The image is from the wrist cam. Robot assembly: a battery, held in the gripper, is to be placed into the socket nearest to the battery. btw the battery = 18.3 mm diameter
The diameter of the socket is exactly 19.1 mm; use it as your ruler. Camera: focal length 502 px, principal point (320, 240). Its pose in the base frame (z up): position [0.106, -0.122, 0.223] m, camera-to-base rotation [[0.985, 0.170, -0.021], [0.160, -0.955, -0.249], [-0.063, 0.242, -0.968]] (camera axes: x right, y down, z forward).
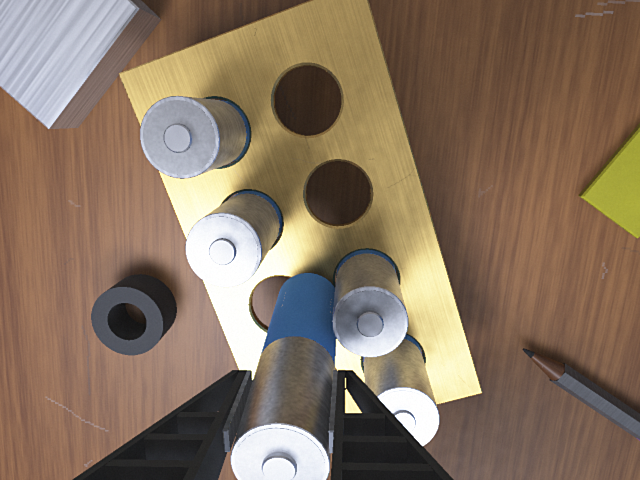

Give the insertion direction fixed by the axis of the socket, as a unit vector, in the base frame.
[0.00, 0.00, -1.00]

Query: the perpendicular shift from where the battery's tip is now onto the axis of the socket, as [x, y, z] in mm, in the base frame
[-8.1, -4.0, 0.0]

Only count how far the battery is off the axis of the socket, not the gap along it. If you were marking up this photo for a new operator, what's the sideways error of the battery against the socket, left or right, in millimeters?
Right, 7.5 mm

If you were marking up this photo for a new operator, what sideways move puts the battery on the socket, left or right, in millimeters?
Left, 7.5 mm

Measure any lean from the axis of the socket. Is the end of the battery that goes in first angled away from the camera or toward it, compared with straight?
toward

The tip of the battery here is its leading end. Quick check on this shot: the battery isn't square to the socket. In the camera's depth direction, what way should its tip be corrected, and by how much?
Away from the camera, 6°

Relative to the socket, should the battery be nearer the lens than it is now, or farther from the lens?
Farther

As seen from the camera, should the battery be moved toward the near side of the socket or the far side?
far

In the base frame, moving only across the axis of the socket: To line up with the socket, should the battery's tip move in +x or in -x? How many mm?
8.1 mm -x

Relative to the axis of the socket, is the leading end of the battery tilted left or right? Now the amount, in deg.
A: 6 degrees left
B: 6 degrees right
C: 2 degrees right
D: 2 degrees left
D

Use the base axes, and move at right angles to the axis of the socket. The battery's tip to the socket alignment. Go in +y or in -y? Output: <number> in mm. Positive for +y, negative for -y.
-4.0

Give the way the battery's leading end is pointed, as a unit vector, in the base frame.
[-0.02, 0.11, -0.99]
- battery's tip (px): (308, 300)
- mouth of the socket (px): (280, 306)
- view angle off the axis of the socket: 23 degrees
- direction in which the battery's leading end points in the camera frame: [0.06, -0.35, 0.94]
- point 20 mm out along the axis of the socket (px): (270, 333)
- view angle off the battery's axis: 28 degrees
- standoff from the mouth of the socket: 1.1 mm
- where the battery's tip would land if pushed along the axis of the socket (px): (308, 298)
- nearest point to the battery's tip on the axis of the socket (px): (280, 307)
